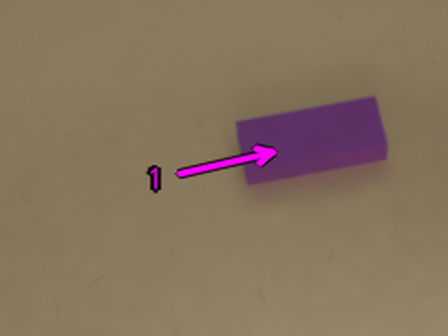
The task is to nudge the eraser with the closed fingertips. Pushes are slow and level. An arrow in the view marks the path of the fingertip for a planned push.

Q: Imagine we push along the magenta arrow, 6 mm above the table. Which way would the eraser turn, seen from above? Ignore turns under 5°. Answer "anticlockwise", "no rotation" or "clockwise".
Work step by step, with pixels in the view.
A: The push goes from (179, 173) to (272, 152).
In the view, it goes mostly right.
The center of mass is at (311, 140).
The push's line passes through the center of mass.
Pushing right, through the center of mass, slides it with almost no turn.
Answer: no rotation
